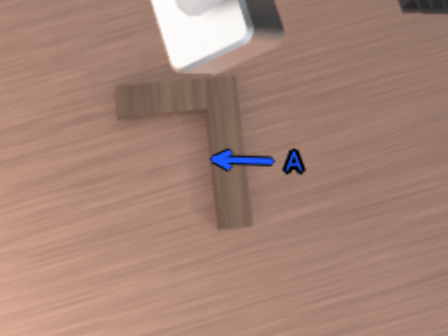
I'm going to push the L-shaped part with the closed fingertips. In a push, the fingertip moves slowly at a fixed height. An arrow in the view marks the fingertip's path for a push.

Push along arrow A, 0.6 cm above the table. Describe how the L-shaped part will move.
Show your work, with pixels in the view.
The push goes from (270, 161) to (214, 159).
In the view, it goes mostly left.
The center of mass is at (201, 133).
The push's line passes below the center of mass.
Pushing left, below the center of mass, turns it clockwise.
Answer: It slides, and turns clockwise by about 15° (seen from above).
